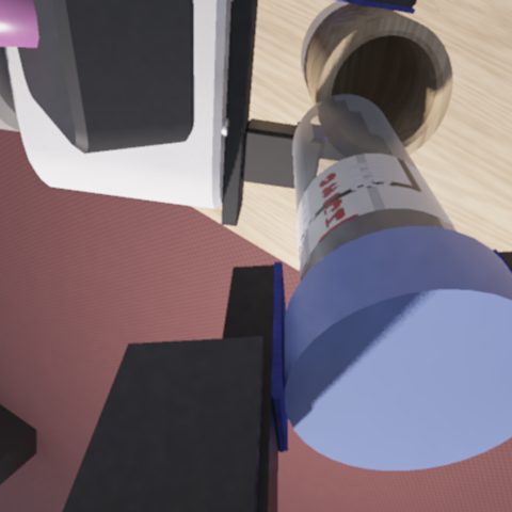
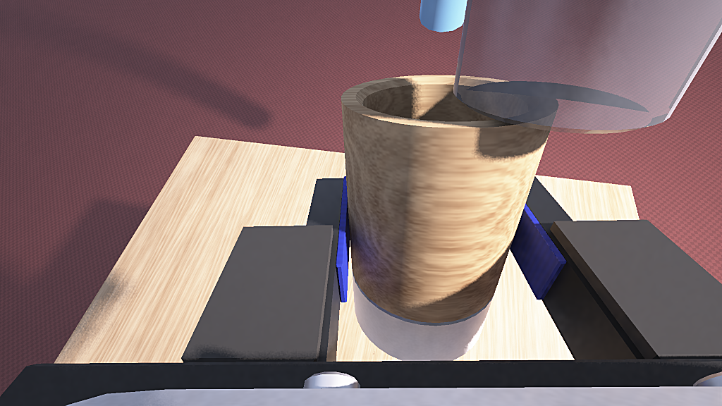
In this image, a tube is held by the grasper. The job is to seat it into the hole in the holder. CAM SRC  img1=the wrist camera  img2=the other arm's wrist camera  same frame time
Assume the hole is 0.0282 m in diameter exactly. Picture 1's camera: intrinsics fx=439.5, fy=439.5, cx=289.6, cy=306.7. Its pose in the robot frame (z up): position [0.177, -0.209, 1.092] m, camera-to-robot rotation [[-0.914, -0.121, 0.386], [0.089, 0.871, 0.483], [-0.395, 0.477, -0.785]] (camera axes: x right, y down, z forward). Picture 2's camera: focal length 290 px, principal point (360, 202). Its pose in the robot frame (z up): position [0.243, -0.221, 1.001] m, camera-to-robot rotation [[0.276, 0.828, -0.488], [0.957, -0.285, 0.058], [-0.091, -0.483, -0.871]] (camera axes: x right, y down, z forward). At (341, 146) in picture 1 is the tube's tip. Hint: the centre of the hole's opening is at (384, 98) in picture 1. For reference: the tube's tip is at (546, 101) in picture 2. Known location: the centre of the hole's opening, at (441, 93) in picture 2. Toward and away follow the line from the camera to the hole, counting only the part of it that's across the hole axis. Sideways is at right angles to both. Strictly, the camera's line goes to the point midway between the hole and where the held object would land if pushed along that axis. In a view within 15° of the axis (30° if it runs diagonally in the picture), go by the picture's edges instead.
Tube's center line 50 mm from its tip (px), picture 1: (369, 236)
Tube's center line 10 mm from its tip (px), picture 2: (573, 23)
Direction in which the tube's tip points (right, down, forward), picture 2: [0.03, 0.81, 0.59]
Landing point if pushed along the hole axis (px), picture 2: (544, 105)
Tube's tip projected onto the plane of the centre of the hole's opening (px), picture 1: (341, 145)
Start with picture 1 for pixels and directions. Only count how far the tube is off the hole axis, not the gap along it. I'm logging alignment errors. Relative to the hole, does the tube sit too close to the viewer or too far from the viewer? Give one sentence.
It sits too far from the viewer.
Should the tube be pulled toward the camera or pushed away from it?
pulled
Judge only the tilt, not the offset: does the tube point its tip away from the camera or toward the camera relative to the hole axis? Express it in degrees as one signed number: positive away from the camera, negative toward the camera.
+2
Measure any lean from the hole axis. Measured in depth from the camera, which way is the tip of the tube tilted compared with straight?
Away from the camera
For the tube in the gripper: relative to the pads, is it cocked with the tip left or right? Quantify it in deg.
0°
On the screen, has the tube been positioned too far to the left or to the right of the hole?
It has been positioned too far to the left.
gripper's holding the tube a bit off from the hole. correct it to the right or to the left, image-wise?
to the right
